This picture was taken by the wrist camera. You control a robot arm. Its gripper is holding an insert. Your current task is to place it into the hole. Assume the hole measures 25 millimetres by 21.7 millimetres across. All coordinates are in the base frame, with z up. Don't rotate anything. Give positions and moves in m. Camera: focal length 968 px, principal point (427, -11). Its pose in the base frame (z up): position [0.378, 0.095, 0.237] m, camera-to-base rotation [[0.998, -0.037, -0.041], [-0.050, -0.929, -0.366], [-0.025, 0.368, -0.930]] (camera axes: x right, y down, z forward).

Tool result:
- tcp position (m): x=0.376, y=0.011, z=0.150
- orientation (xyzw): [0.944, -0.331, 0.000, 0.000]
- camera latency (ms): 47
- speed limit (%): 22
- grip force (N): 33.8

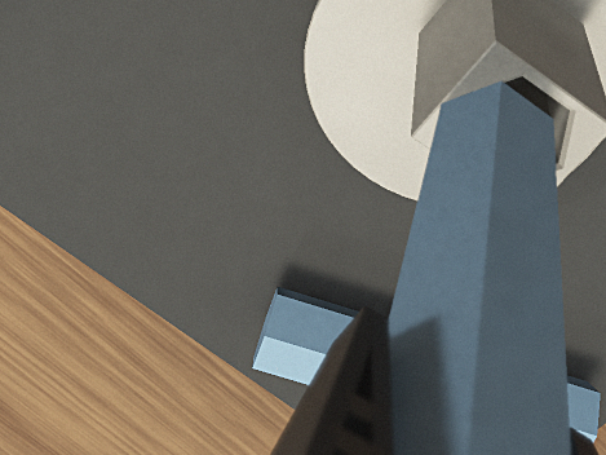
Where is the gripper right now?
x=0.376, y=0.011, z=0.150
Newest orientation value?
[0.944, -0.331, 0.000, 0.000]
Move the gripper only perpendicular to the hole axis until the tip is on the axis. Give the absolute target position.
x=0.380, y=0.005, z=0.150
